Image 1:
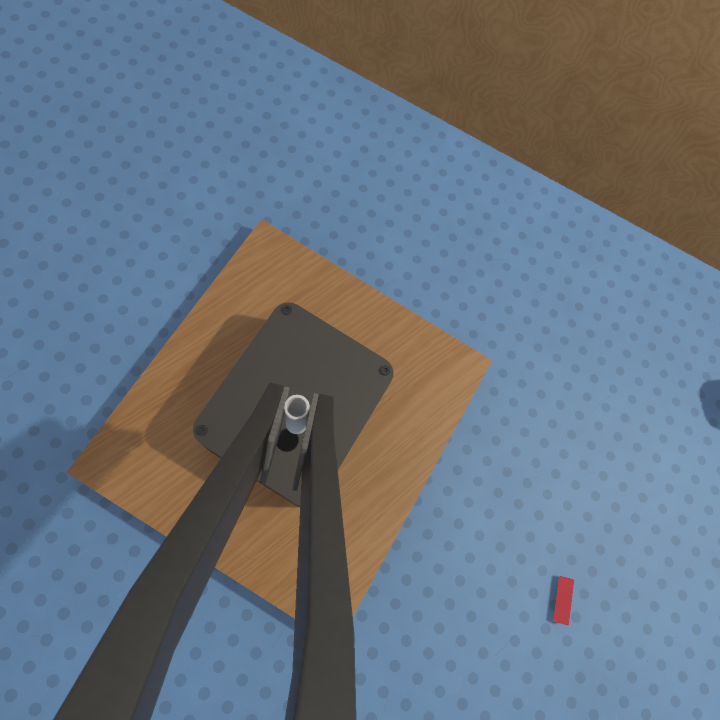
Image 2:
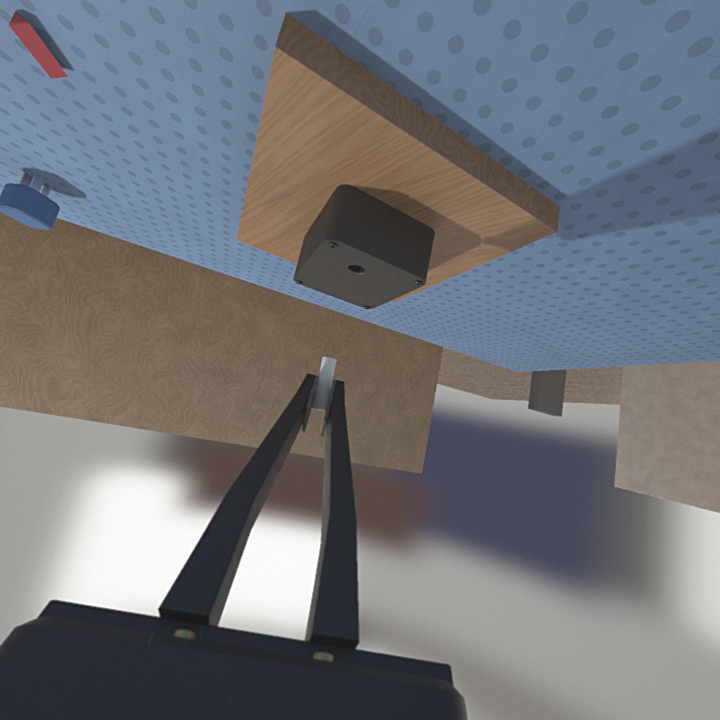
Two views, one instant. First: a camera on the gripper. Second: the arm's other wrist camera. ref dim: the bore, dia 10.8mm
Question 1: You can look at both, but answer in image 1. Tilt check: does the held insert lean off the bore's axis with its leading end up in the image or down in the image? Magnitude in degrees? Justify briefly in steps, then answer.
Leading end at (296, 423)
30 mm back along its center line: (296, 407)
If it were straight, that would be at (298, 408)
The difference has a component of 0.8 px up in the image
At about 3.06 px/mm, that's 0.8 / 3.06 = 0.3 mm
Its rear end leans asin(0.3 / 30) = 1° that way, so its leading end points down in the image
=> Down, 1°
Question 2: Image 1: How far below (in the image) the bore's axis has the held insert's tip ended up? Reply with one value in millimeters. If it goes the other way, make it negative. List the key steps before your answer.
Leading end at (296, 423), bore at (286, 440)
Gap along the axis ≈ 59.3 mm
Pushed straight in, it lands at (294, 442)
Its miss has a component of 2.8 px down in the image
Scale that way ≈ 2.1 px/mm
Offset = 2.8 / 2.1 = 1.3 mm
=> 1.3
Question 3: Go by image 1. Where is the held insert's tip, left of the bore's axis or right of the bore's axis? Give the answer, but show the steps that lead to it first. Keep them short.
Leading end at (296, 423), bore at (286, 440)
Gap along the axis ≈ 59.3 mm
Pushed straight in, it lands at (294, 442)
Its miss has a component of 7.6 px right
Scale that way ≈ 2.11 px/mm
Offset = 7.6 / 2.11 = 3.6 mm
=> Right
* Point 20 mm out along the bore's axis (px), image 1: (287, 434)
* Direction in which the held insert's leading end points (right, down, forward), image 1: [-0.11, 0.28, 0.95]
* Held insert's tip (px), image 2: (329, 358)
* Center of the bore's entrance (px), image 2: (356, 269)
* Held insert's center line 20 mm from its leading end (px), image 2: (322, 391)
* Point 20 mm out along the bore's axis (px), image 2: (349, 299)
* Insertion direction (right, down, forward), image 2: [0.21, -0.96, 0.17]
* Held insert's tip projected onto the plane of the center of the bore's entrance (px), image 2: (350, 267)
